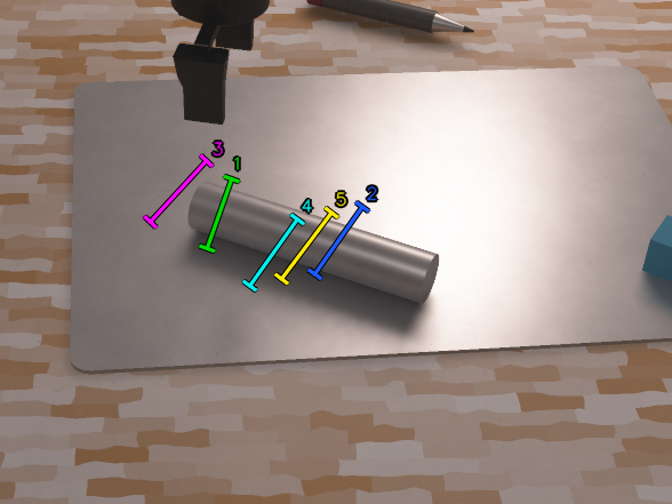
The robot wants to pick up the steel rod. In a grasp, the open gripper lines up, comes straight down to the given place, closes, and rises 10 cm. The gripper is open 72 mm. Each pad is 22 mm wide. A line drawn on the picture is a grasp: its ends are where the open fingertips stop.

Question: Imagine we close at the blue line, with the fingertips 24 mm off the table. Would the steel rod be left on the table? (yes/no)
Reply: yes
